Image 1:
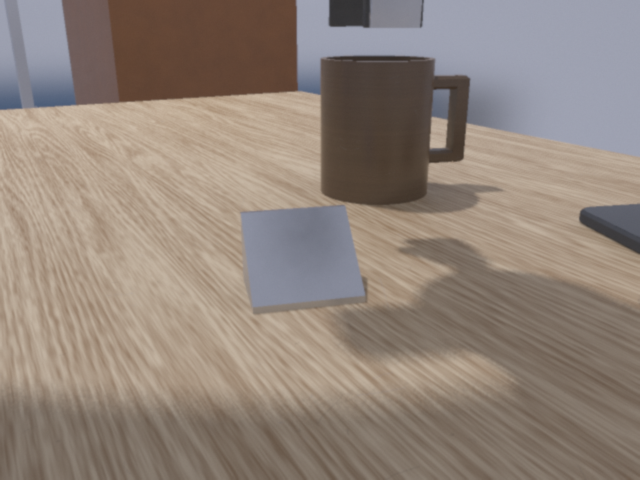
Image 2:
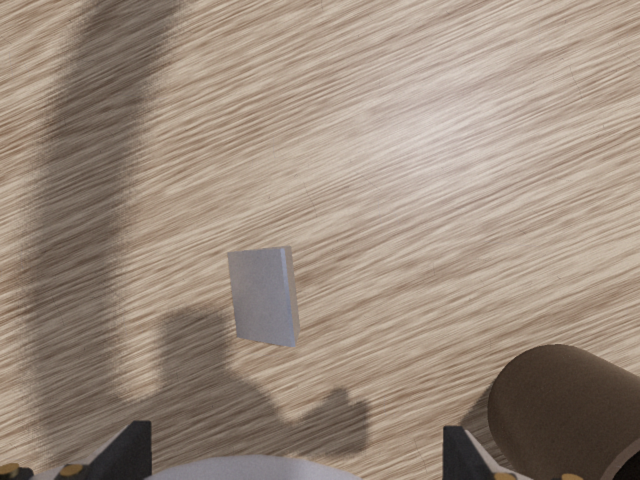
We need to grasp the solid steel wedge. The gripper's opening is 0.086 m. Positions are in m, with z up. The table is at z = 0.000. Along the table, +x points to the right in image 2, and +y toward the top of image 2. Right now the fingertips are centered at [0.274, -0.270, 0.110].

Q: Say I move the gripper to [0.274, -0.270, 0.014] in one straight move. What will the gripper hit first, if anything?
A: Nothing

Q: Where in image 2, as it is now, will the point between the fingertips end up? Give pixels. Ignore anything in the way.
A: [311, 355]

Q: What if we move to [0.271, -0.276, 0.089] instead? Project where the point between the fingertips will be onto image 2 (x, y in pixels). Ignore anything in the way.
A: [293, 441]

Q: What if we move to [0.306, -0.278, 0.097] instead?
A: [398, 462]

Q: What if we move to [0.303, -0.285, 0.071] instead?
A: [378, 440]

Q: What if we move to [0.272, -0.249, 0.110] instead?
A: [290, 389]

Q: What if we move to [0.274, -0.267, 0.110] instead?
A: [295, 446]
